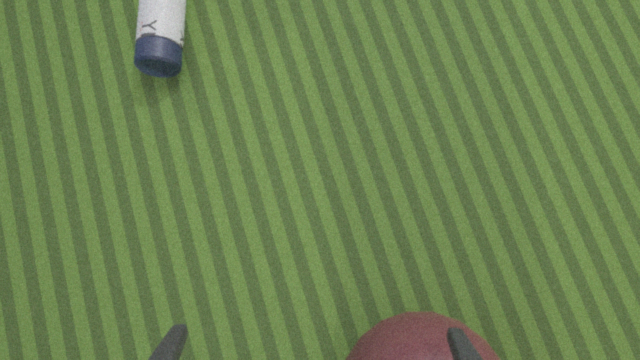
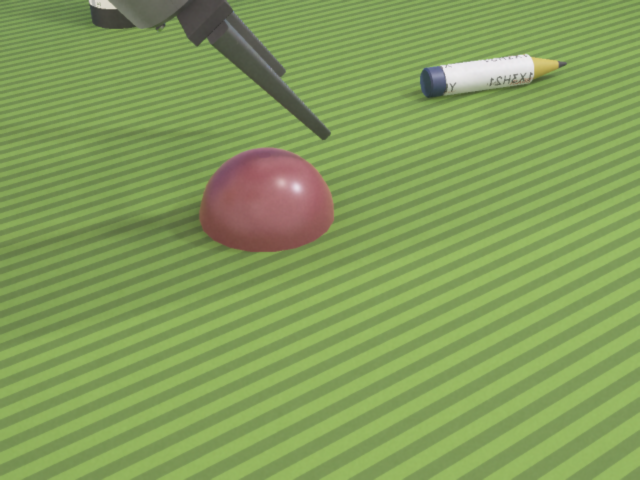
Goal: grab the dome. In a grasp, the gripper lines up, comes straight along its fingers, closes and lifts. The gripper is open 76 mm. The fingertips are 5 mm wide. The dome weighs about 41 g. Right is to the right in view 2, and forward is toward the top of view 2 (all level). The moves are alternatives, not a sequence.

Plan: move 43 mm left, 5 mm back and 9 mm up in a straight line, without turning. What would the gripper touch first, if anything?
Nothing

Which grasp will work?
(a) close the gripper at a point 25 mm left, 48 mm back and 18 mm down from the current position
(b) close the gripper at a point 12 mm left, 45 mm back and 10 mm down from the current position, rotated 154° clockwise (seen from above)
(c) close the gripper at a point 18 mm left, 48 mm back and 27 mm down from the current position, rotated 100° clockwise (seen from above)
(c)
